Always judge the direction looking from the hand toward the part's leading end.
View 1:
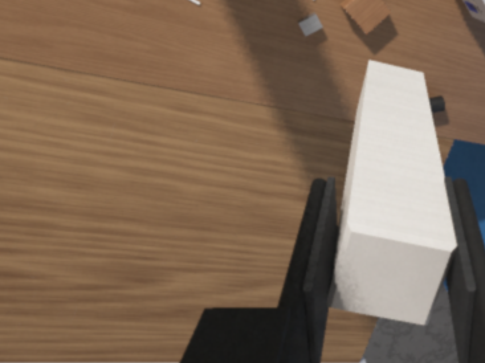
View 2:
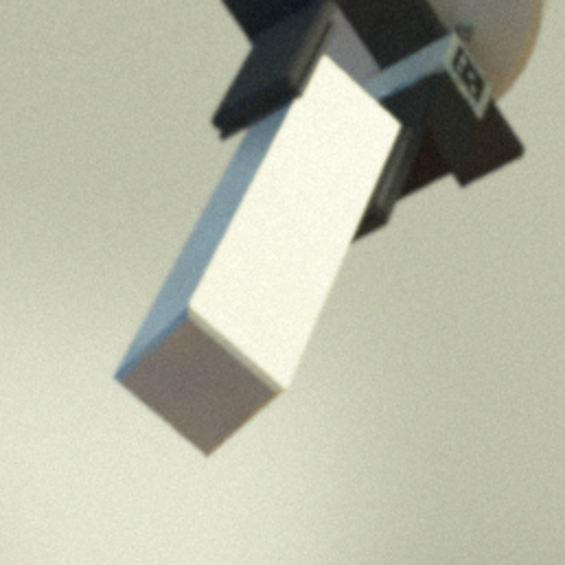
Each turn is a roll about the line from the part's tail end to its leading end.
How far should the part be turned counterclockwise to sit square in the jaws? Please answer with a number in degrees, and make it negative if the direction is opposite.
14
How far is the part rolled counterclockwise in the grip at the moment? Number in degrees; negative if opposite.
-14
